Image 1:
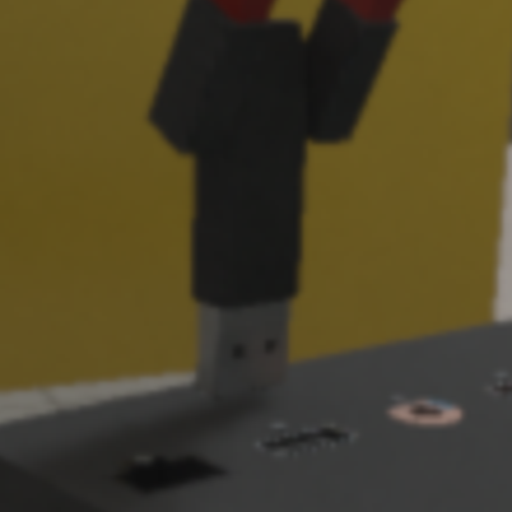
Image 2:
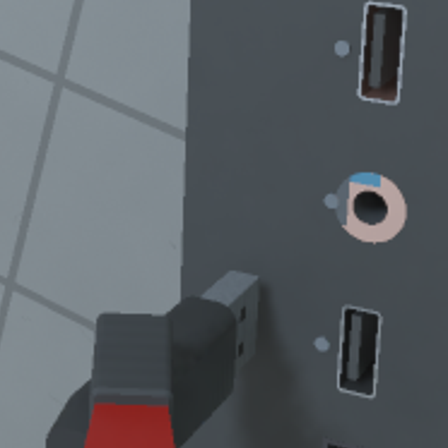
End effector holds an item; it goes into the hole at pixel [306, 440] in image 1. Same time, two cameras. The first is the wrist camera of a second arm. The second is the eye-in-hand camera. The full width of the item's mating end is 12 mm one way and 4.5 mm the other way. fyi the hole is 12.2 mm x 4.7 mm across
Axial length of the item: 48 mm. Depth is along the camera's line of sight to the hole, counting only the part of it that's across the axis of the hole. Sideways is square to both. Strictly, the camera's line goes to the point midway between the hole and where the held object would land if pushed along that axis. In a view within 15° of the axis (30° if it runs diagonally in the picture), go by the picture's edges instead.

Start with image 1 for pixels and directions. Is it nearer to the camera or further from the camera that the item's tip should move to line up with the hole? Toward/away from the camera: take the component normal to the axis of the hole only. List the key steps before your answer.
Image 1: tip at (241, 386), hole at (306, 440)
Image 2: tip at (242, 312), hole at (358, 351)
Let g be the gap along the axis, d the offset away from image 1's camera, and s the offset to the right in image 1
s ≈ -8.5 mm
In image 1 it looks 6.6 mm out along the axis: 0.95 g + 0.33 d + 0.01 s = 6.6
In image 2 it looks -15.5 mm across the axis (right is positive): -0.98 d + 0.2 s = -15.5
Solving: g = 2.1 mm, d = 14.1 mm
Answer: nearer
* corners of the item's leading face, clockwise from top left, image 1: (194, 389), (265, 375), (287, 383), (216, 398)
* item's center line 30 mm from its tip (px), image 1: (250, 159)
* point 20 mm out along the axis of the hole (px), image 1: (315, 282)
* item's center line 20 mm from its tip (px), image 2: (180, 371)
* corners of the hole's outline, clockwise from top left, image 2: (345, 307), (379, 314), (372, 396), (339, 388)
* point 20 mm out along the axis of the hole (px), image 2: (306, 416)
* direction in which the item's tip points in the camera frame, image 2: [0.46, -0.26, 0.85]
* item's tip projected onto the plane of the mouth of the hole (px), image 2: (249, 306)
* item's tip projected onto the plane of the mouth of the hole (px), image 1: (241, 402)
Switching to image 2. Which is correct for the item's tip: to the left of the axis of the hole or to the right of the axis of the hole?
left
